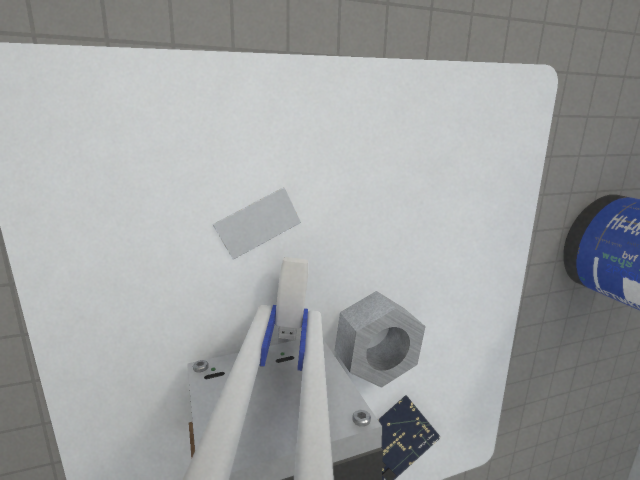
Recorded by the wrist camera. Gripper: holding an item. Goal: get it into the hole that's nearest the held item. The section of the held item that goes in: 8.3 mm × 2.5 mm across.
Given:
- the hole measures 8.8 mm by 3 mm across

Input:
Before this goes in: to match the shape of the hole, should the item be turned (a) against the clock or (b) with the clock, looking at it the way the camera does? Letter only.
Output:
a
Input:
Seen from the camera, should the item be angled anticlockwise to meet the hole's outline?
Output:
Yes
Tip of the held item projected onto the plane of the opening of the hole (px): [287, 352]
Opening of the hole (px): [284, 359]
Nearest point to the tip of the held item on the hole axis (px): [284, 344]
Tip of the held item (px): [286, 337]
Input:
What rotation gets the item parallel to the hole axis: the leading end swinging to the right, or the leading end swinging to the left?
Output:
Right
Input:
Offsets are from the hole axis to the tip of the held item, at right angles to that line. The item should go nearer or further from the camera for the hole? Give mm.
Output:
Nearer, 5 mm.
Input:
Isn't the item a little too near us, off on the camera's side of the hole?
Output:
No
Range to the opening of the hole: 19.3 cm
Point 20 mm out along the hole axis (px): [282, 320]
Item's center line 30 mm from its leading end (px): [293, 277]
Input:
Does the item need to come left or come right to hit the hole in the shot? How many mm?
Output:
Left, 1 mm
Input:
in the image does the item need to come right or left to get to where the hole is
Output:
left
